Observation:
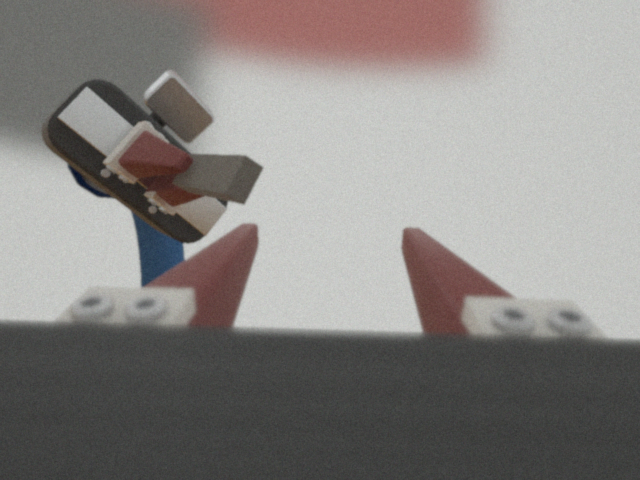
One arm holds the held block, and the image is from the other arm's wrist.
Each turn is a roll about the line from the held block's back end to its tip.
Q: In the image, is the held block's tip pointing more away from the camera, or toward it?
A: Toward

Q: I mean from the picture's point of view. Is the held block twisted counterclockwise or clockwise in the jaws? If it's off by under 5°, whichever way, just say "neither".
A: Counterclockwise

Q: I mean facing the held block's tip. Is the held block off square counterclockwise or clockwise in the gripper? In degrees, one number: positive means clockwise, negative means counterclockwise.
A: -11

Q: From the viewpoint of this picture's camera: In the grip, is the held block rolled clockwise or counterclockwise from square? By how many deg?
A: Counterclockwise, 11°
